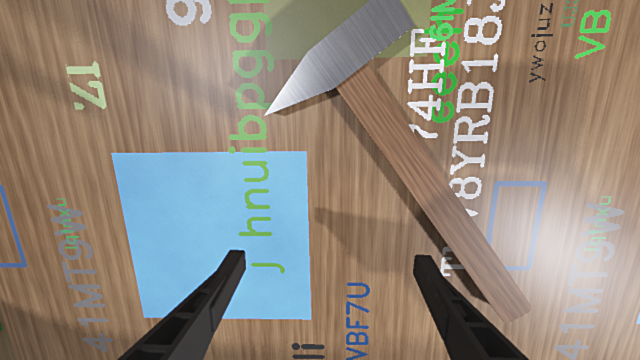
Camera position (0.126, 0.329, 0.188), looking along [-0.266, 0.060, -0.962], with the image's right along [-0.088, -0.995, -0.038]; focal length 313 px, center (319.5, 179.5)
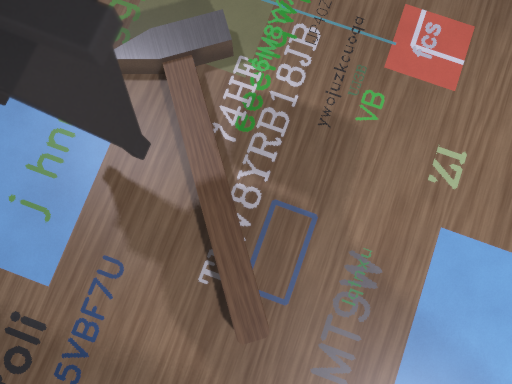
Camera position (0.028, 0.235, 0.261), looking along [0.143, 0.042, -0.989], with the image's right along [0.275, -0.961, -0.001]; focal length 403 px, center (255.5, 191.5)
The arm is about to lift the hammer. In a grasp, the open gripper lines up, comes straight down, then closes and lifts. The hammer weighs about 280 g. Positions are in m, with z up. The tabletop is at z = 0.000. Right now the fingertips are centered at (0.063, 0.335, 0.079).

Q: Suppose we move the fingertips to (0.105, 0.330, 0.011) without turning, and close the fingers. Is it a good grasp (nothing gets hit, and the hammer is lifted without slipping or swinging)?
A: No
